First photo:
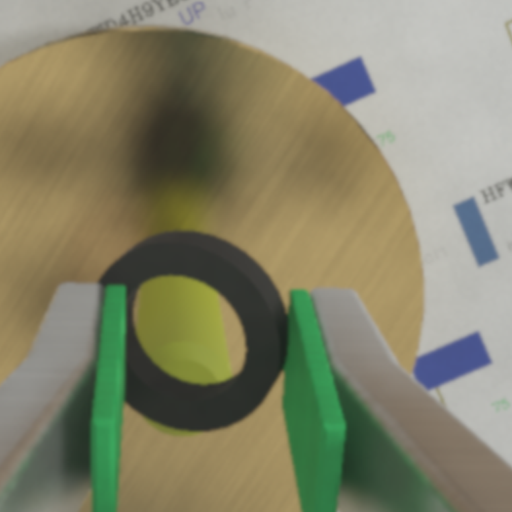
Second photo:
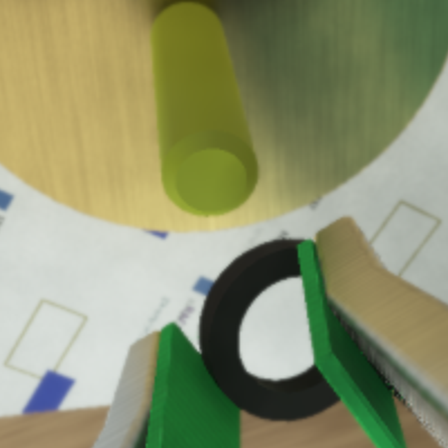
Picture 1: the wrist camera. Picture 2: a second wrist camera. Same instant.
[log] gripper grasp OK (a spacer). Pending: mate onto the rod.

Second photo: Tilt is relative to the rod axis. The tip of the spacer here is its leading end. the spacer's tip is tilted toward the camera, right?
no
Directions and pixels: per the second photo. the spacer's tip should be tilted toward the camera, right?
yes
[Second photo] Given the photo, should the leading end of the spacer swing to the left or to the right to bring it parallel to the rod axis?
Right
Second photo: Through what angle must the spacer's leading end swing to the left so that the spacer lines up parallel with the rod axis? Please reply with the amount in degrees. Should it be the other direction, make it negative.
-16
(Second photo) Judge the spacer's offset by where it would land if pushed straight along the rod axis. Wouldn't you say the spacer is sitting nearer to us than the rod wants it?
No
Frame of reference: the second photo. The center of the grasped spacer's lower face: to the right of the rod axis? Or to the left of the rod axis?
Right
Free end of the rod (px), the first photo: [183, 394]
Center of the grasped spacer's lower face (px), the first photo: [194, 323]
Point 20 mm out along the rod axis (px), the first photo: [186, 453]
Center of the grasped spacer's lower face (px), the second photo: [282, 323]
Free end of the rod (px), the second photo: [211, 180]
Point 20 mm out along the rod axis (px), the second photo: [223, 255]
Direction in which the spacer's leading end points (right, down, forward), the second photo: [-0.32, -0.20, 0.93]
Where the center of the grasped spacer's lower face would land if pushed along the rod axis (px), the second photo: [266, 256]
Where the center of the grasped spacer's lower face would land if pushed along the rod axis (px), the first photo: [190, 286]
